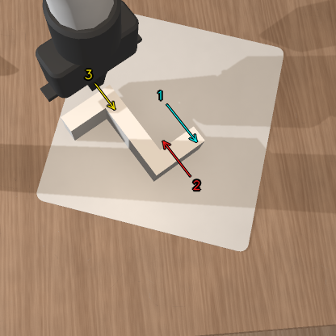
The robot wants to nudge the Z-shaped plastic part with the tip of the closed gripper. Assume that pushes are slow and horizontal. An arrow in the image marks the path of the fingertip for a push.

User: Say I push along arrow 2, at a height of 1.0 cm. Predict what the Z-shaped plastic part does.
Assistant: It slides, and turns counterclockwise by about 5° (seen from above).
